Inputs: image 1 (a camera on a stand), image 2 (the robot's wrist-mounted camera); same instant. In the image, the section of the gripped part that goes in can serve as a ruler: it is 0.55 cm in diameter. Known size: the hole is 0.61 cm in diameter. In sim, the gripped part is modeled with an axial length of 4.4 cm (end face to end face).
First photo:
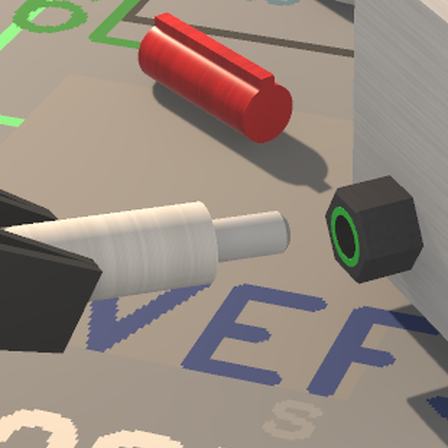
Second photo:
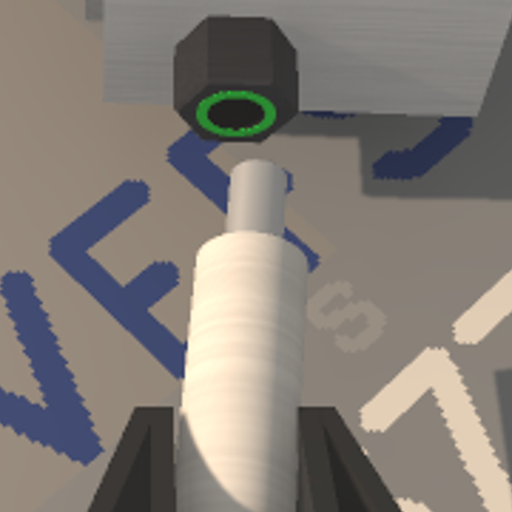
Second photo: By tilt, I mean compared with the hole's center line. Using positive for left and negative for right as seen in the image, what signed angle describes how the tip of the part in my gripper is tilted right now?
-4°
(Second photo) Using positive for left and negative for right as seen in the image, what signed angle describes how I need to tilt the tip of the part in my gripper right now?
4°
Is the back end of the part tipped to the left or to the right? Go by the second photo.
left
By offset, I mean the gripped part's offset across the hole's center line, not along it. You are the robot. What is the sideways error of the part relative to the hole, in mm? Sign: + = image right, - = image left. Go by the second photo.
+2.3 mm
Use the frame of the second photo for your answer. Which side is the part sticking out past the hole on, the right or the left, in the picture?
right
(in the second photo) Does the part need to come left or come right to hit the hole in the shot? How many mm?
Left, 2.3 mm
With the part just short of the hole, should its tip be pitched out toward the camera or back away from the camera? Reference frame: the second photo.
Out toward the camera
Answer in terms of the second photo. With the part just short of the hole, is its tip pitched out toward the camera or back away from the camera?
Back away from the camera
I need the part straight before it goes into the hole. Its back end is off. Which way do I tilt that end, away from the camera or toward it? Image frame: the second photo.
Away from the camera.
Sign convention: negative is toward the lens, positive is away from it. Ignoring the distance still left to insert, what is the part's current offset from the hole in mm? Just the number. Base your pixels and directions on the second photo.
-4.4
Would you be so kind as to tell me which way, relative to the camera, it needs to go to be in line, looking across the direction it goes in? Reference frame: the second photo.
Away from the camera
